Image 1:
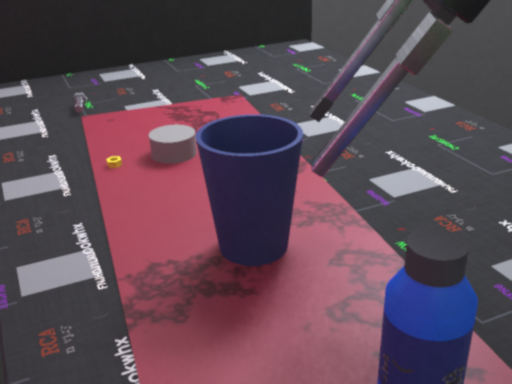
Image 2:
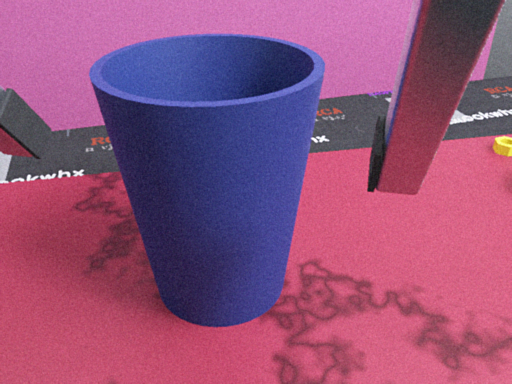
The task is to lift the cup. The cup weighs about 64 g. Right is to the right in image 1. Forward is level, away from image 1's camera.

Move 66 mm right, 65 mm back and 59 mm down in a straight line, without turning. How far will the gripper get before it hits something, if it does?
All the way
